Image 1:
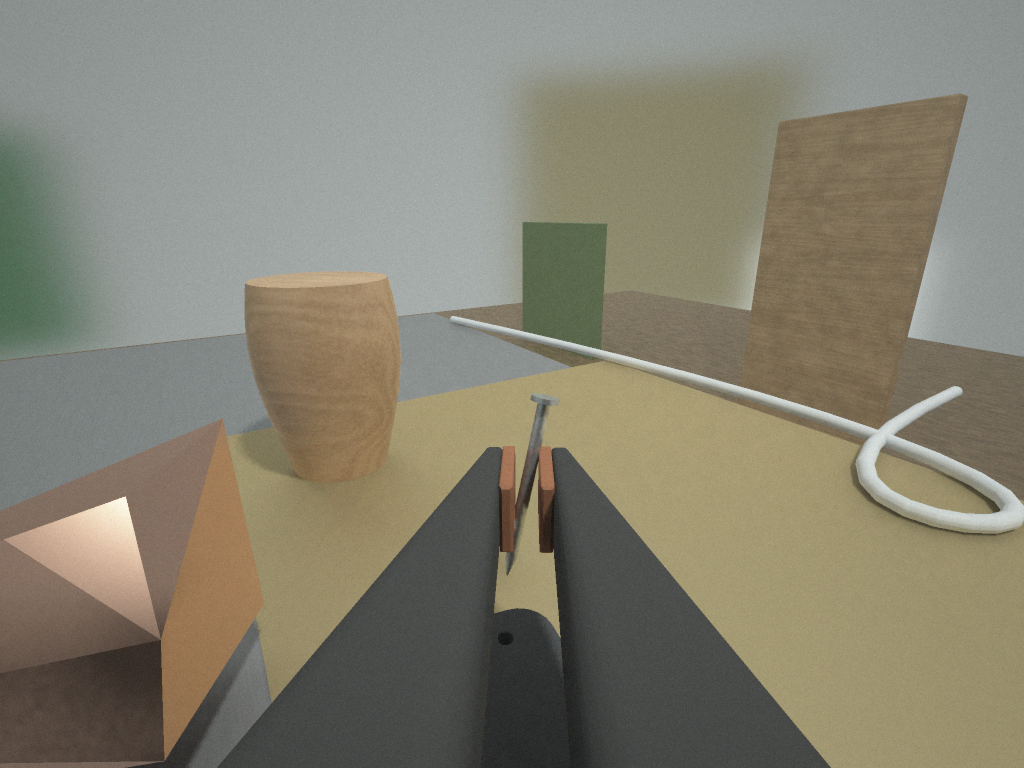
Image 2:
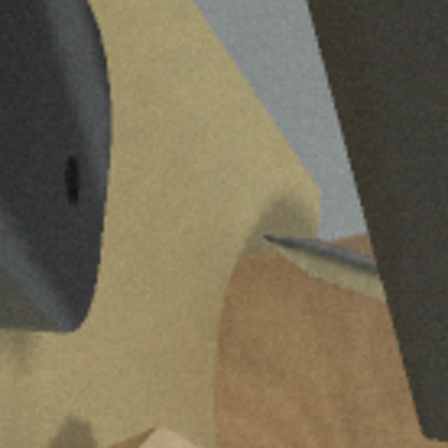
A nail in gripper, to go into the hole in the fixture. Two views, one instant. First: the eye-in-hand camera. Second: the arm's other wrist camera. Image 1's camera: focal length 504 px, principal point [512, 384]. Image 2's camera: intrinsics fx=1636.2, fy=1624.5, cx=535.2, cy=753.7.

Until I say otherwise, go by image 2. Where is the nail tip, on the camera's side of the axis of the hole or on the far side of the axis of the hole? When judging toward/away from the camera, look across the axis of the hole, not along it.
far side

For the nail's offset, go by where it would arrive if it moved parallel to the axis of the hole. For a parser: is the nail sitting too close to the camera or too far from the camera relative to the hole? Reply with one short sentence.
It is too far from the camera.

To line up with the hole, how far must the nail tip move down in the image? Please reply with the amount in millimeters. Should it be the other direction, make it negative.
-2.8
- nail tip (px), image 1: [507, 574]
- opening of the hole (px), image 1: [505, 638]
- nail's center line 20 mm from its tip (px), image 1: [528, 478]
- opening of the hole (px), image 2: [74, 180]
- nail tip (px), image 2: [263, 237]
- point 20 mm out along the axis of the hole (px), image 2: [379, 199]
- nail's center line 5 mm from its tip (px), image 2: [334, 263]
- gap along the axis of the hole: 12.0 mm
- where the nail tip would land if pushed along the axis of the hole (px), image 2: [86, 226]
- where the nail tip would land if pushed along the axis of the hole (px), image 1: [507, 623]

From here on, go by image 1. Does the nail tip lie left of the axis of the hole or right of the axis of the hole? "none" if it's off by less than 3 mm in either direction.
none

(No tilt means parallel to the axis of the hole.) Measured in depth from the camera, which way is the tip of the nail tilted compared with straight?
Toward the camera
